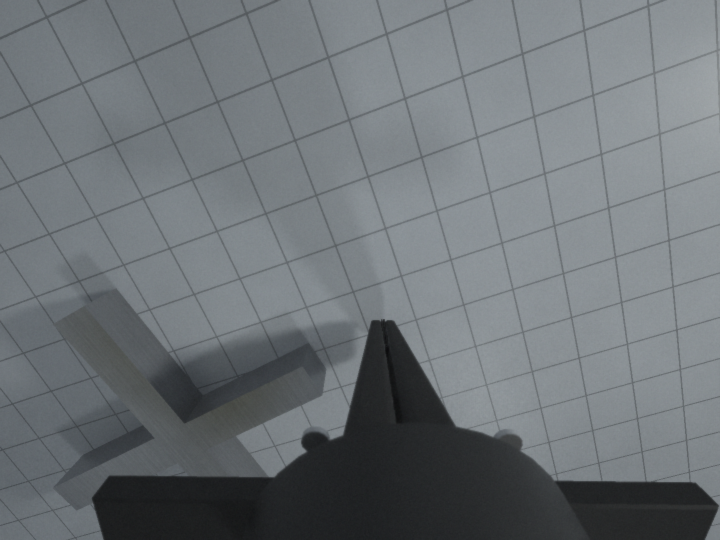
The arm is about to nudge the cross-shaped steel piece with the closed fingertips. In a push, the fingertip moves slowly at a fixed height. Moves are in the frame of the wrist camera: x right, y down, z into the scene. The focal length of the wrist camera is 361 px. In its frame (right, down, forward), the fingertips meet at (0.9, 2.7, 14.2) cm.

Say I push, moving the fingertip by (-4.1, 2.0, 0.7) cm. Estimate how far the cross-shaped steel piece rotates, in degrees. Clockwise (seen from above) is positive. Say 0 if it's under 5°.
0

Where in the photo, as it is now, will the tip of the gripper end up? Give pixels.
(281, 384)

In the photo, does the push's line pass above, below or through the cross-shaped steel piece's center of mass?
Through it

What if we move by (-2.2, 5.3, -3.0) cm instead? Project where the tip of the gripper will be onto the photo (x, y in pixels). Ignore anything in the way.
(317, 526)
